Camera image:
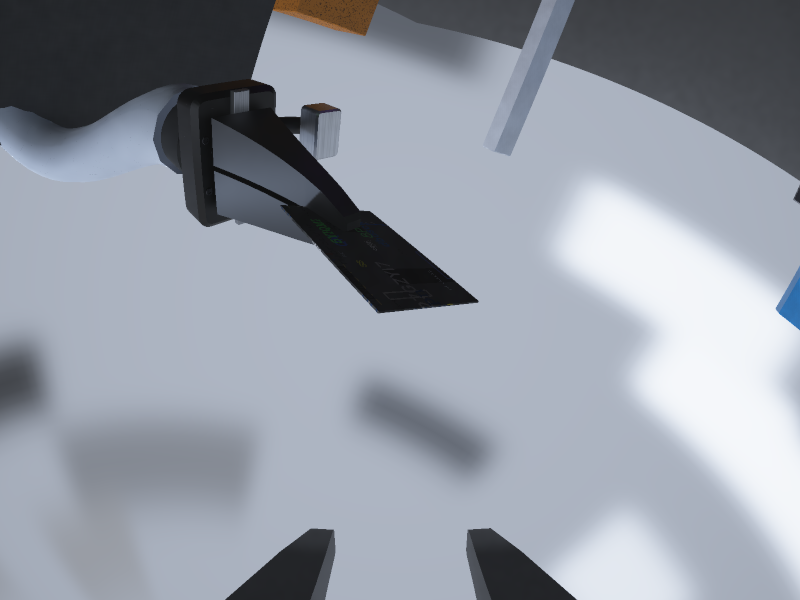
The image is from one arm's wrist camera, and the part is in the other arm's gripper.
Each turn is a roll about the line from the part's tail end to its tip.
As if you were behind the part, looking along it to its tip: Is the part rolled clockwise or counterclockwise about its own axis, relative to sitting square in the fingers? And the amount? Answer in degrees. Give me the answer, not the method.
15° counterclockwise

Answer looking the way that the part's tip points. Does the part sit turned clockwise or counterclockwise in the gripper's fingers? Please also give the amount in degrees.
15° counterclockwise

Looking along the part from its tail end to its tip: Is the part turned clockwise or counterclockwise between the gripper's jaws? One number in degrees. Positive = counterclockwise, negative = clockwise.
15

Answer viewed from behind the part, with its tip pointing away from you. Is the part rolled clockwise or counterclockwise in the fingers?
Counterclockwise
